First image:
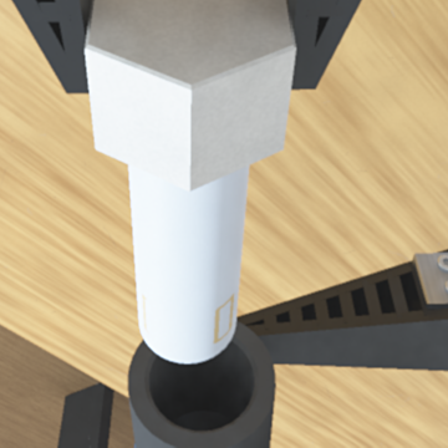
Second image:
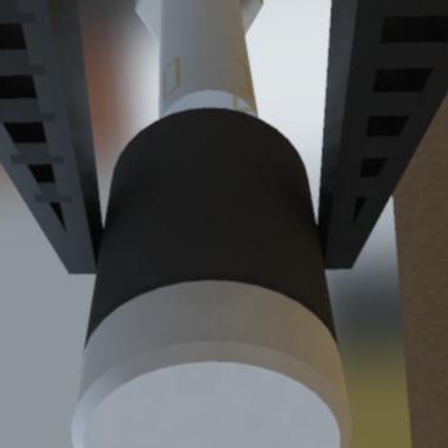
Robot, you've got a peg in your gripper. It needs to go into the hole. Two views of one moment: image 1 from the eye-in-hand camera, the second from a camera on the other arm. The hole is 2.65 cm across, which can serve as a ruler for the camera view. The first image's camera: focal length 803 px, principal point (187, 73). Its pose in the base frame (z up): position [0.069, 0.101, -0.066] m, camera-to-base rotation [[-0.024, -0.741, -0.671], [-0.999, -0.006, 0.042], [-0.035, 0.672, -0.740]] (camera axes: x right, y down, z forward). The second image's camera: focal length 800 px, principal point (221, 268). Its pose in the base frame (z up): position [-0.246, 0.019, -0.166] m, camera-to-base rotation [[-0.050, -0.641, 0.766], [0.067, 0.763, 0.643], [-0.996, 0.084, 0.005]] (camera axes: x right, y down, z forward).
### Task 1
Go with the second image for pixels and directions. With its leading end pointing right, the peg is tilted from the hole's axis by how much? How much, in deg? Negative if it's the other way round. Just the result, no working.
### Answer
+2

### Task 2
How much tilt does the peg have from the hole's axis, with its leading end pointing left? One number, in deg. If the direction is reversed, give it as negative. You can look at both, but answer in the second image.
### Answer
-2

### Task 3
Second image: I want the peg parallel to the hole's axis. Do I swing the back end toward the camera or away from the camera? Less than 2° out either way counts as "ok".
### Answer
ok

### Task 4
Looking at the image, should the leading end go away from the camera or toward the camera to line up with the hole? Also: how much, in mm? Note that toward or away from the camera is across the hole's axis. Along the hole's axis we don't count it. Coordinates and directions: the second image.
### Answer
Toward, 2.9 mm
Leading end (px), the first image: (187, 317)
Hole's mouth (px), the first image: (201, 377)
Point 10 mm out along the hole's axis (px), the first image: (201, 355)
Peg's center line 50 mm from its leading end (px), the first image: (188, 174)
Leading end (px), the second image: (209, 136)
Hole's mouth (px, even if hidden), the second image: (210, 196)
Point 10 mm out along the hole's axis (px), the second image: (210, 166)
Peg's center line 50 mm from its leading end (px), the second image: (201, 33)
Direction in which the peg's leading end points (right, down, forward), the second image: [0.05, 0.66, -0.75]
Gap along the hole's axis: 26.4 mm
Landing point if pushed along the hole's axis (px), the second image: (210, 208)
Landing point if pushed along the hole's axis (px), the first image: (190, 377)

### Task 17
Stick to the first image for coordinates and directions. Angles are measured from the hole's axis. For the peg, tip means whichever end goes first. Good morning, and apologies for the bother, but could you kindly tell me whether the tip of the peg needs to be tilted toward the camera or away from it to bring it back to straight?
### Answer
Toward

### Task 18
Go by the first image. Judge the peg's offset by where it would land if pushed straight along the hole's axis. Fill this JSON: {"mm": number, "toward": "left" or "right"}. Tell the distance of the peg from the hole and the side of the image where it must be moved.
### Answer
{"mm": 2.9, "toward": "right"}
